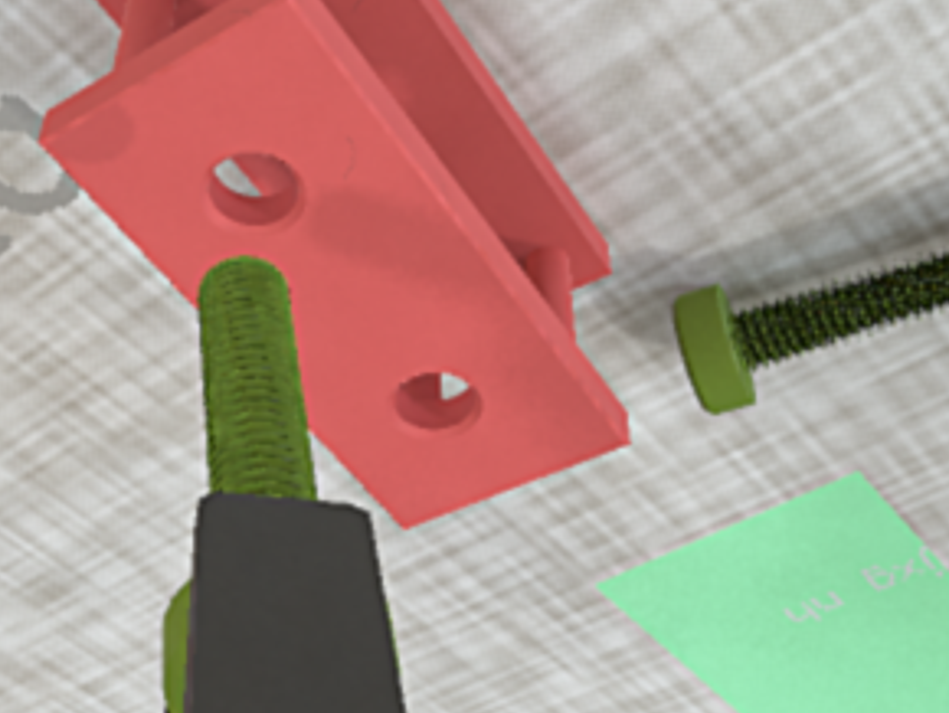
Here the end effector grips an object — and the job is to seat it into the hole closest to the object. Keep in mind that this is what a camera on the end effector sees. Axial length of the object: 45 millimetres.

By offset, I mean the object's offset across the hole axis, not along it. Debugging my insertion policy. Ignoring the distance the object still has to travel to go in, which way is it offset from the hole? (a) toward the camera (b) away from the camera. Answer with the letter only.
a
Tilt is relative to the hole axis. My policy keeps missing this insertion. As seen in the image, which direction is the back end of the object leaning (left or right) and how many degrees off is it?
Right, 7 degrees
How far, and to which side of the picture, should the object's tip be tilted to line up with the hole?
7° to the right
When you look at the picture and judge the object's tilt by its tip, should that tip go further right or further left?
The tip should go further right.
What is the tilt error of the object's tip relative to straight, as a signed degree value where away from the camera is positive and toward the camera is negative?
+8°
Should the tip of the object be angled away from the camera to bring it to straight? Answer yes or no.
no
